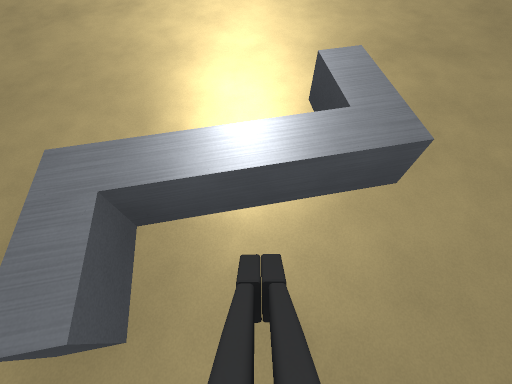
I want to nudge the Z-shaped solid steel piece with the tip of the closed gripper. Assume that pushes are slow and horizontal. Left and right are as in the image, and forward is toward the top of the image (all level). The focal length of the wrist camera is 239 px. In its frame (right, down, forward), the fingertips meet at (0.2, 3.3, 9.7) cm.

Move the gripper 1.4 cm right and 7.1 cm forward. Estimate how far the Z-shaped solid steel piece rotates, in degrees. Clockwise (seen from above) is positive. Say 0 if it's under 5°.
-13

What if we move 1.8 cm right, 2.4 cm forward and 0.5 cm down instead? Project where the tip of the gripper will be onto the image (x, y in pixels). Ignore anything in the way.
(298, 222)

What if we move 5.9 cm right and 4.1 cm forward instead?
(380, 186)

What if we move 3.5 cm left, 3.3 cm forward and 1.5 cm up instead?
(179, 185)
